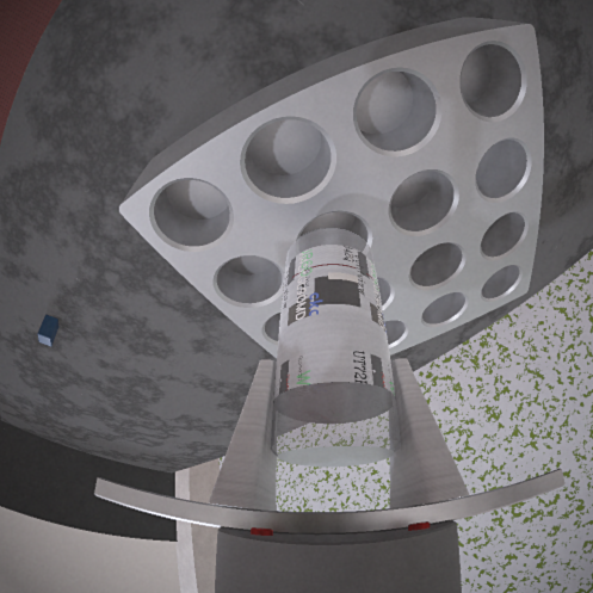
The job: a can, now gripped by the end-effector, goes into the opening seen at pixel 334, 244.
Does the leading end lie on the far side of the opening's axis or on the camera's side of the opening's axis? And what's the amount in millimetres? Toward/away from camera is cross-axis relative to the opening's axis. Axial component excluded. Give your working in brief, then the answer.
Leading end at (329, 259), opening at (334, 244)
Gap along the axis ≈ 30.8 mm
Pushed straight in, it lands at (317, 219)
Its miss has a component of 28.9 px towards the camera
Scale that way ≈ 1.53 px/mm
Offset = 28.9 / 1.53 = 18.9 mm
=> Camera's side, 18.9 mm
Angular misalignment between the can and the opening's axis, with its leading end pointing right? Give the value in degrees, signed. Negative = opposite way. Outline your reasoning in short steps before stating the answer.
Leading end at (329, 259)
50 mm back along its center line: (333, 366)
If it were straight, that would be at (359, 362)
The difference has a component of 25.7 px left
At about 3.13 px/mm, that's 25.7 / 3.13 = 8.2 mm
Its rear end leans asin(8.2 / 50) = 9° that way, so its leading end points right
=> +9
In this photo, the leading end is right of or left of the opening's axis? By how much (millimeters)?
Left, 4.4 mm
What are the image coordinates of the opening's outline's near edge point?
(325, 216)
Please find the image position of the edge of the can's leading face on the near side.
(319, 230)
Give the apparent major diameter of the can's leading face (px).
76 px
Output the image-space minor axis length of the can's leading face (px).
56 px
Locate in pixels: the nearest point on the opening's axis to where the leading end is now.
(347, 285)
